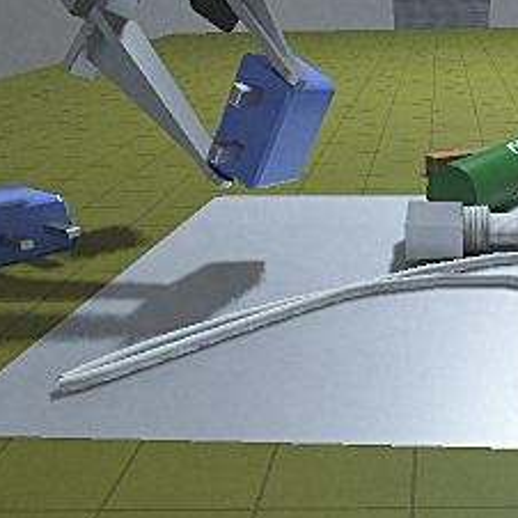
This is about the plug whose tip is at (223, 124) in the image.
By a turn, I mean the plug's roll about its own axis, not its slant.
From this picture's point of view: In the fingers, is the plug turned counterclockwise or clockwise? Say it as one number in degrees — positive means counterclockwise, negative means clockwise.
15
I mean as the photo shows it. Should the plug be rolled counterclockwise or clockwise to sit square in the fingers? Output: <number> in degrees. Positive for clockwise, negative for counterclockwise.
15
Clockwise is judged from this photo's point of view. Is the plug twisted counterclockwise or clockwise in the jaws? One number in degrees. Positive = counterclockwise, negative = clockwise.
15
